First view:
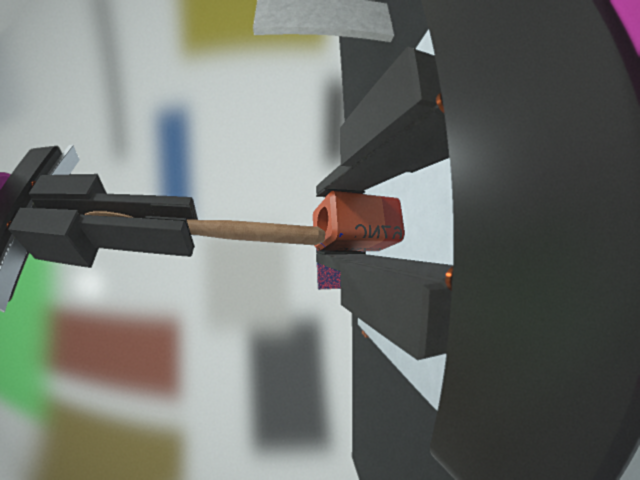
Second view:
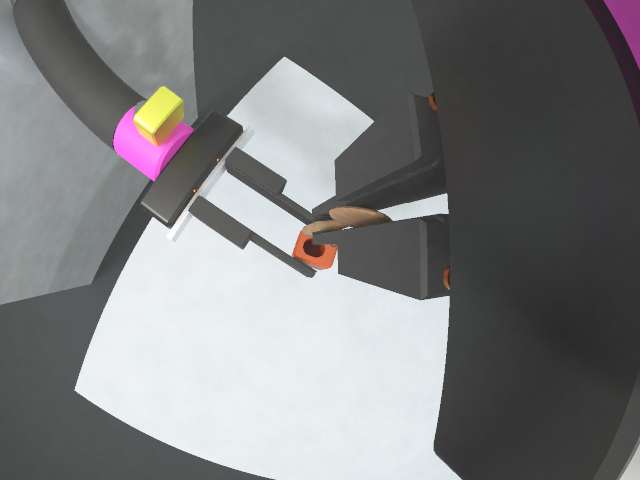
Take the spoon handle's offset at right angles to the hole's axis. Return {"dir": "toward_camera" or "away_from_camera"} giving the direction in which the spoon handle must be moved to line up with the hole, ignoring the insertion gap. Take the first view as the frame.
{"dir": "away_from_camera"}
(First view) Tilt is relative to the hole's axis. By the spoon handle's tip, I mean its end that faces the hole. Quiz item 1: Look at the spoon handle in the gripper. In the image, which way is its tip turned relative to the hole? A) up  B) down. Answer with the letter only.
B
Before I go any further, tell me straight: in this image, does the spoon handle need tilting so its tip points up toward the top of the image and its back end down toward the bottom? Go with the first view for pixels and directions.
Yes
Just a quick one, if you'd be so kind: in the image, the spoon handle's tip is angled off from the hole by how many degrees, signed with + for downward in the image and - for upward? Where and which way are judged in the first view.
+2°
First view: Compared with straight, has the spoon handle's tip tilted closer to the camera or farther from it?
Closer to the camera.
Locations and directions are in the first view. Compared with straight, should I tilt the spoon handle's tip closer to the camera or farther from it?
Farther from the camera.
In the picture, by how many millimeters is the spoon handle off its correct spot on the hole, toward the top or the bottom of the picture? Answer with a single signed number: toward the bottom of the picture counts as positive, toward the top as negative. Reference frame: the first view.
+8 mm
